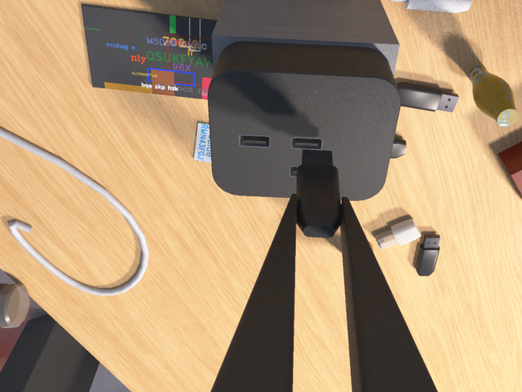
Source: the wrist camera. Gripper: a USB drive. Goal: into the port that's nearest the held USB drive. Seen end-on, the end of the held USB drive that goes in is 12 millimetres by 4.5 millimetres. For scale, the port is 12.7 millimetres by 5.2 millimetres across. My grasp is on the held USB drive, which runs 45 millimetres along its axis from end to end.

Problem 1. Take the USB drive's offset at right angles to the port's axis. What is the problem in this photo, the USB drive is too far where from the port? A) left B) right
B

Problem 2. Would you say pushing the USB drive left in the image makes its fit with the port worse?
No

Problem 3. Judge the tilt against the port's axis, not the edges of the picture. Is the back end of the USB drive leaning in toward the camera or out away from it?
away

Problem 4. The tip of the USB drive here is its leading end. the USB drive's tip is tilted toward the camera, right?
yes

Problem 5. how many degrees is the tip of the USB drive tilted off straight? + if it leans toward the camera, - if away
+3°

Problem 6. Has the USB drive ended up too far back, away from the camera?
No
